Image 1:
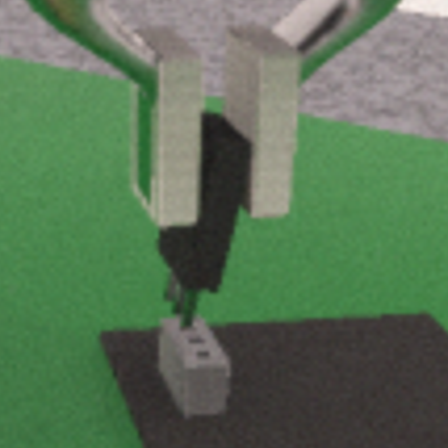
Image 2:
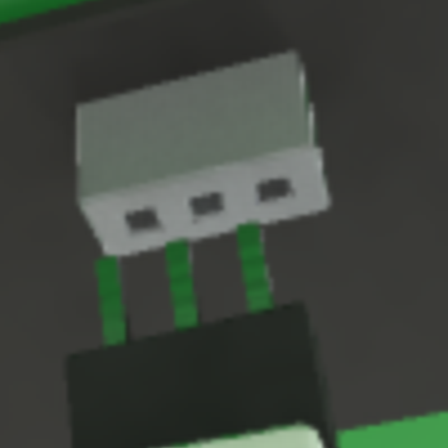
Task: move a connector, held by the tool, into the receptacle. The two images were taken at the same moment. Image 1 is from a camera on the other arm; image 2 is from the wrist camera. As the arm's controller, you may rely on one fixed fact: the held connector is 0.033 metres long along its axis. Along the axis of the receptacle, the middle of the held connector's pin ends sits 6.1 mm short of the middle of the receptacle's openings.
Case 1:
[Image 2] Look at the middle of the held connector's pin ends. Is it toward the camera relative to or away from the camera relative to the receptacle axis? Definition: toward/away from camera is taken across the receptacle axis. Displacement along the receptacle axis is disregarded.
Toward

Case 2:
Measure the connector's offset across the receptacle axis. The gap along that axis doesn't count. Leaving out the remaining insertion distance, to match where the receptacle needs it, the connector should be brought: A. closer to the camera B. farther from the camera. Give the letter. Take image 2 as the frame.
B

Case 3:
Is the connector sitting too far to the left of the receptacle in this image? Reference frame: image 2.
Yes

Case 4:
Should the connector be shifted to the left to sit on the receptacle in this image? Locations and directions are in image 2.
No

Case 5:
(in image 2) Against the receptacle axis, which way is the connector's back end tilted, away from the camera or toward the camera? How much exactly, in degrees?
Away, 8 deg

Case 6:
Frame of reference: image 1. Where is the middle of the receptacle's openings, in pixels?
(195, 339)

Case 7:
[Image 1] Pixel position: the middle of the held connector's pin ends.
(176, 313)

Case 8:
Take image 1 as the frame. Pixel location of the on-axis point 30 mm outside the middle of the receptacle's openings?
(210, 173)

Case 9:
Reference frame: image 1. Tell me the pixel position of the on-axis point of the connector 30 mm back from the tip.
(215, 141)

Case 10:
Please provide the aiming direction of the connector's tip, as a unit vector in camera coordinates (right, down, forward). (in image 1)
[-0.22, 0.89, 0.41]

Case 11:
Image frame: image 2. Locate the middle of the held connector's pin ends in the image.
(178, 245)

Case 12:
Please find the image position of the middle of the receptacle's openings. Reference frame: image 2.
(206, 207)

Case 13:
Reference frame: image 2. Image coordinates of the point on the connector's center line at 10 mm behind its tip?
(196, 375)

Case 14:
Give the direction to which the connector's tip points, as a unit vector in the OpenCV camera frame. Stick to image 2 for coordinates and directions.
[-0.11, -0.90, 0.41]

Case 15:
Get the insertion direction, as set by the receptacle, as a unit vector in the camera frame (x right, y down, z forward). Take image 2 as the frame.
[-0.06, -0.85, 0.53]

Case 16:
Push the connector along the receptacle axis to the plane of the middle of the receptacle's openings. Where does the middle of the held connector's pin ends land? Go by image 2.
(171, 178)

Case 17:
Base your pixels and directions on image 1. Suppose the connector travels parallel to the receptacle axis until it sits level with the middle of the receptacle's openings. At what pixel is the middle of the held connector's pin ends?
(174, 345)
